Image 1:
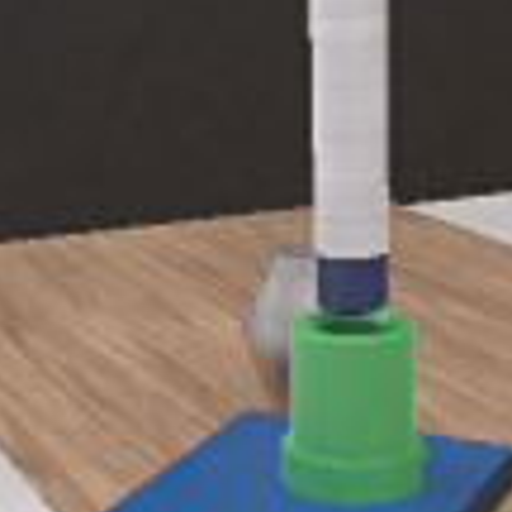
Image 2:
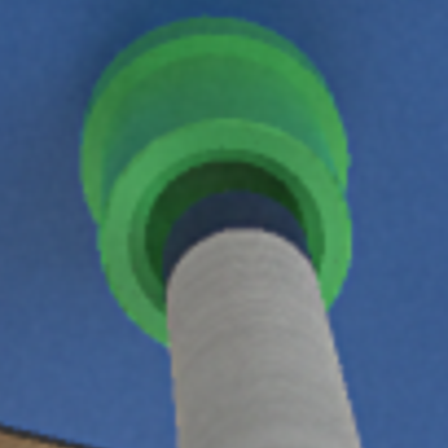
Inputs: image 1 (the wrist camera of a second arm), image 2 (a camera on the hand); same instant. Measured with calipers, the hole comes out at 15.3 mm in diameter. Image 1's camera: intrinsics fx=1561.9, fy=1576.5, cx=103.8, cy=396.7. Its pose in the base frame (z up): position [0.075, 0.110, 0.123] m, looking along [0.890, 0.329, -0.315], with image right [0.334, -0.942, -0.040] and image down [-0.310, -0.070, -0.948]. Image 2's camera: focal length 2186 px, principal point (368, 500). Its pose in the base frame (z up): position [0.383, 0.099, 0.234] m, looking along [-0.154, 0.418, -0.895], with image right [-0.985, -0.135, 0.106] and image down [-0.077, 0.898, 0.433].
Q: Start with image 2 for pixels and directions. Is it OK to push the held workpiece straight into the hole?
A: Yes. It's lined up and straight, so slide it straight in.
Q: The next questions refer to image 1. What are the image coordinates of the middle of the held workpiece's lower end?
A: (352, 307)
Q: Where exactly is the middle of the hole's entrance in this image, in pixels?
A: (353, 322)
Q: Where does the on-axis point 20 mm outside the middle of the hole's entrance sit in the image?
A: (354, 220)
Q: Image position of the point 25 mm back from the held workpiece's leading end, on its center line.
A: (350, 177)
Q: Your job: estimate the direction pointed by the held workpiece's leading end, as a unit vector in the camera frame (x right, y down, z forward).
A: [0.06, 0.95, 0.32]
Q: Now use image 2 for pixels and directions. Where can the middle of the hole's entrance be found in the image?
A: (226, 243)
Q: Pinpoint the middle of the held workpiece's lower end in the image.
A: (235, 257)
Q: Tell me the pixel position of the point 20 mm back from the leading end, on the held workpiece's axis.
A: (250, 341)
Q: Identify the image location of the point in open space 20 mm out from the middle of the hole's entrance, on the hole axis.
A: (238, 320)
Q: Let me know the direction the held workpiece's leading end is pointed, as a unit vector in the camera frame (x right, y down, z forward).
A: [-0.12, -0.45, 0.88]
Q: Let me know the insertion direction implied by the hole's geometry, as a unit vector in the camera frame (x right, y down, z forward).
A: [-0.11, -0.43, 0.90]
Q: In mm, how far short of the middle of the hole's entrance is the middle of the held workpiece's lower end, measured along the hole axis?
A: 3.3 mm
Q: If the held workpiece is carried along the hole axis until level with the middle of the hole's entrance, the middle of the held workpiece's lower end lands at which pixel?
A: (233, 245)
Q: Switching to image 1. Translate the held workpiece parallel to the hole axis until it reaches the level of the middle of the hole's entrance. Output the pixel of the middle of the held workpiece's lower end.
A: (352, 323)
